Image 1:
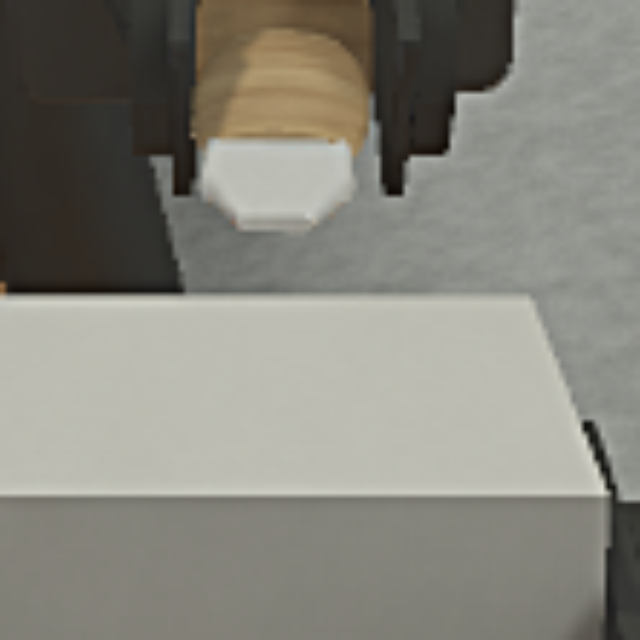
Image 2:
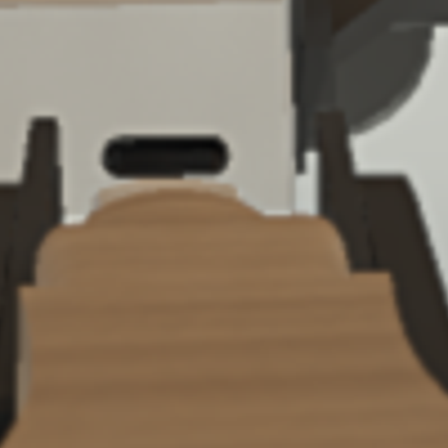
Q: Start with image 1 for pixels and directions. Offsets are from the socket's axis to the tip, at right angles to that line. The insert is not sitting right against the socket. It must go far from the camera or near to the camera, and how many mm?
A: Near to the camera, by 1.8 mm.

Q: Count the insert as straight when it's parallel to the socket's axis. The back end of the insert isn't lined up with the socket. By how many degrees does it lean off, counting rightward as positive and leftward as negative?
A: +3°

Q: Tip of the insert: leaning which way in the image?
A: Left
